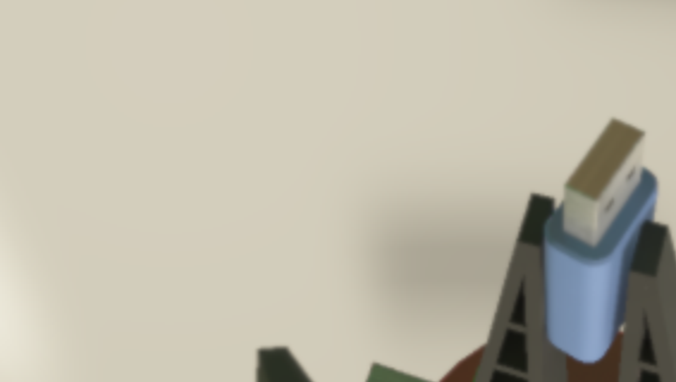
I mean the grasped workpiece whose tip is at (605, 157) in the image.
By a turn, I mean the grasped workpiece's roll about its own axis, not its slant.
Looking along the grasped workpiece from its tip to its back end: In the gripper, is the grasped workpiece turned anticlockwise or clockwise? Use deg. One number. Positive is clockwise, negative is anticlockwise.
16
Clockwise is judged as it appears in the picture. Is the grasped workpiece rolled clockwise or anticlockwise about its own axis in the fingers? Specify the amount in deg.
clockwise, 16°
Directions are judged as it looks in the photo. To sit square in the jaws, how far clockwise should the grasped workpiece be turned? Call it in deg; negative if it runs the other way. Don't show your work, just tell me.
-16
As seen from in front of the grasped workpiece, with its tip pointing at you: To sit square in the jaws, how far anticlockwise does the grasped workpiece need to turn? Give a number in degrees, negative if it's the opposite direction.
16
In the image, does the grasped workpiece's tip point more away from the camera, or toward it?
toward
